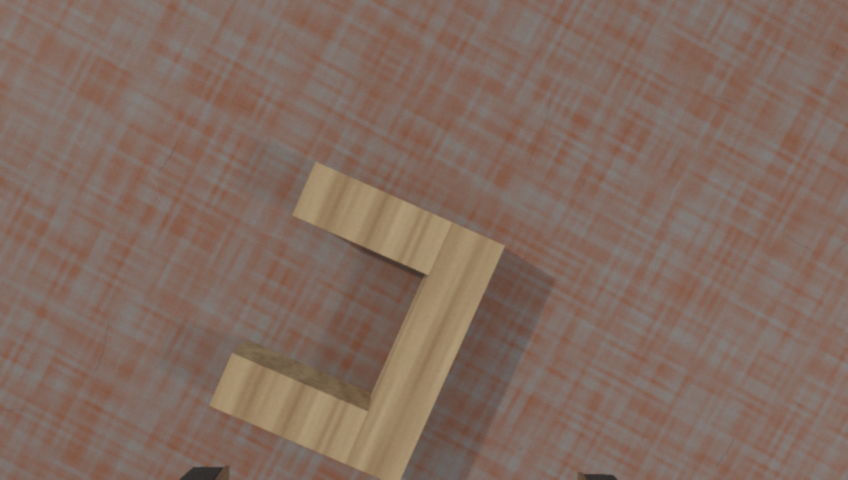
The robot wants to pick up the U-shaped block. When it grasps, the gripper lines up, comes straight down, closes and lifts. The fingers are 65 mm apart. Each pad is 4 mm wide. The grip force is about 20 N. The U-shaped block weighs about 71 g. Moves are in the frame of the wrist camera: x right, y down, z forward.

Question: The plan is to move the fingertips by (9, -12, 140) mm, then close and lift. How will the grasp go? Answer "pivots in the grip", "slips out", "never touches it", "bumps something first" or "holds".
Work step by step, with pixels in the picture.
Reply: Open fingertips: (353, 320) and (519, 324)
Their height above the table: 16 mm
Way in: clear.
The fingers overlap it by 10 mm from their tips.
Width at the pads: 24 mm
Once gripped, the pads press on it about 20° from head-on.
Weight: about 71 g
Center of mass: (376, 327), 22 mm horizontally from the middle of where it's gripped
The pads can hold that.
Answer: holds

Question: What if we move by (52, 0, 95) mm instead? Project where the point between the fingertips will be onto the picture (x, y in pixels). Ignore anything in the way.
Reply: (571, 377)

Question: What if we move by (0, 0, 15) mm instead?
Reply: (406, 453)

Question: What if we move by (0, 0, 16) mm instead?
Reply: (406, 452)
